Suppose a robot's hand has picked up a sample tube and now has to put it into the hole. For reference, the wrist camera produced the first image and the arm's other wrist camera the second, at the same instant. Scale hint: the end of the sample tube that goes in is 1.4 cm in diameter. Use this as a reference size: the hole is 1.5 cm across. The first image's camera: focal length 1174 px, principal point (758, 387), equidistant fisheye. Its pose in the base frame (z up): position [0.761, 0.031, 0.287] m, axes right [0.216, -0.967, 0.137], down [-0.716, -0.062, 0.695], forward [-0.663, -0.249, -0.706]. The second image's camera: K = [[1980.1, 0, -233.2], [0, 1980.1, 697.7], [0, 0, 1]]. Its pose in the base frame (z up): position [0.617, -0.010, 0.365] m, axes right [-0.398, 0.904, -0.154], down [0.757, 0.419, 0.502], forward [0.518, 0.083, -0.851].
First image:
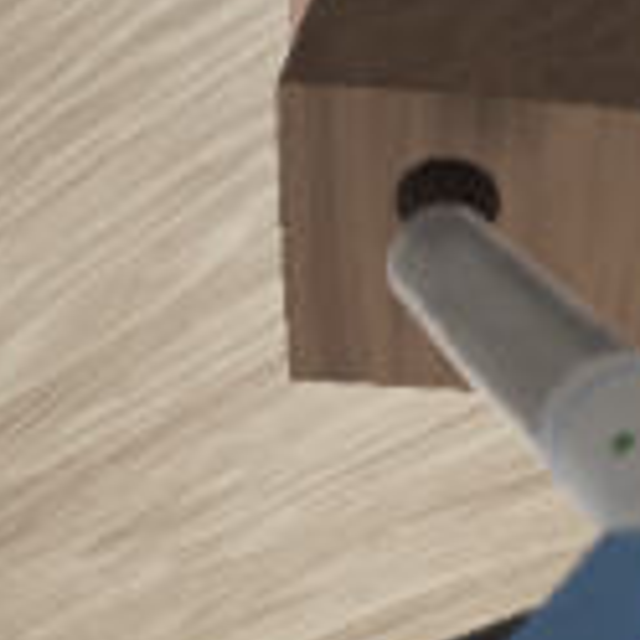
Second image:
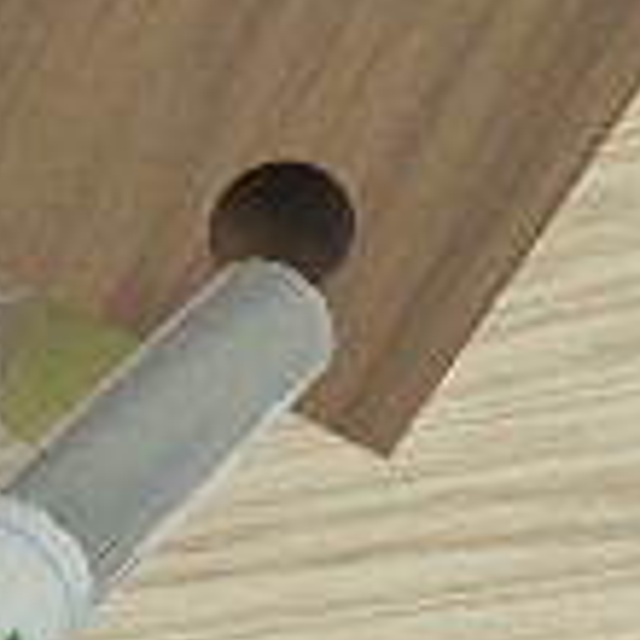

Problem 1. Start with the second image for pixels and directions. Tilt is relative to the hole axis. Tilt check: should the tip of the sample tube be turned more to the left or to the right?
left
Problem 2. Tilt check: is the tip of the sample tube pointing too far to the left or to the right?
right
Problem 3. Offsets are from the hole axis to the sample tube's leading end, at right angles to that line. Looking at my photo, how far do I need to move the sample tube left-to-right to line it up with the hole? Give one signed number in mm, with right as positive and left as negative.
+3 mm
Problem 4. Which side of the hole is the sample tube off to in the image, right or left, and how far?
Left, 3 mm
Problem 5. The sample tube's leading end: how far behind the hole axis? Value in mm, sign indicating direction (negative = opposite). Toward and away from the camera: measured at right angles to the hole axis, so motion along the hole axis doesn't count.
3
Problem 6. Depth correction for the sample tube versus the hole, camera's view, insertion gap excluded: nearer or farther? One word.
nearer
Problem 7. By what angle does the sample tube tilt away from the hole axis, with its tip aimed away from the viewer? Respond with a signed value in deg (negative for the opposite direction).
-0.7
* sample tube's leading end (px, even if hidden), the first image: (438, 256)
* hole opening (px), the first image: (447, 202)
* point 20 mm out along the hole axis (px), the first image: (436, 294)
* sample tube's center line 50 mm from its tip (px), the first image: (614, 428)
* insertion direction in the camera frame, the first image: [-0.14, -0.70, 0.71]
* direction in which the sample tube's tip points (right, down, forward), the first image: [-0.53, -0.40, 0.75]
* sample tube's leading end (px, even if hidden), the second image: (270, 322)
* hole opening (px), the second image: (280, 231)
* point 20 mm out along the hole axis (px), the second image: (294, 293)
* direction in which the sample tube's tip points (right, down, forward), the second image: [0.59, -0.54, 0.61]
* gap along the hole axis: 18 mm
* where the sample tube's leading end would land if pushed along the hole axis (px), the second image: (260, 266)
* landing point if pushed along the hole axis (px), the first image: (448, 176)
